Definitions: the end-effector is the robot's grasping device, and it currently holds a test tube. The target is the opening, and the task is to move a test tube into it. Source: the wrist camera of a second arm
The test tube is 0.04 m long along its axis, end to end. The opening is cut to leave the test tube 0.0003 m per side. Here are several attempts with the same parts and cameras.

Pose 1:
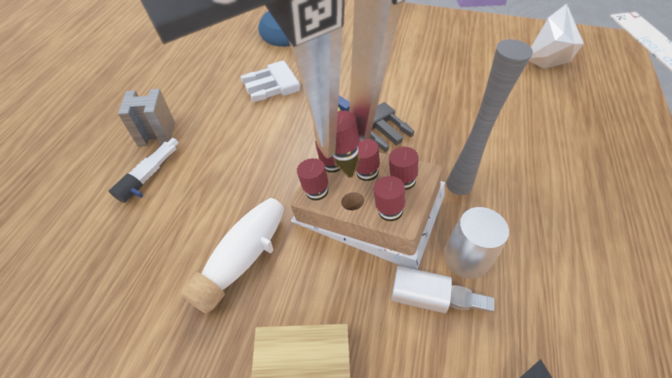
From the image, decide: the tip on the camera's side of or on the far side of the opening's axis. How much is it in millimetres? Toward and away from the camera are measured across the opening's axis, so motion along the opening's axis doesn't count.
Camera's side, 2.6 mm
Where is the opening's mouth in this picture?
[352, 201]

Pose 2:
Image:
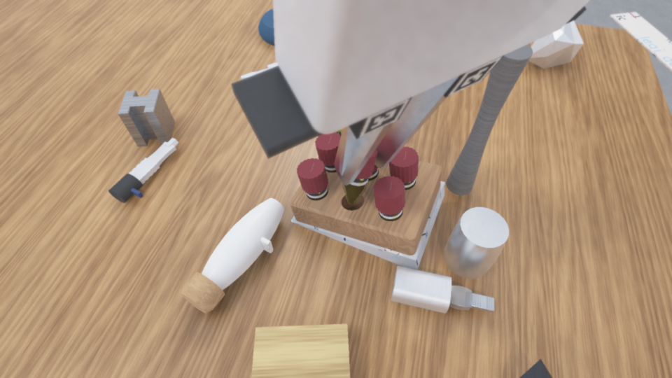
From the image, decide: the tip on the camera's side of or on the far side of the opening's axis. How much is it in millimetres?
Camera's side, 3.4 mm
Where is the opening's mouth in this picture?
[352, 201]
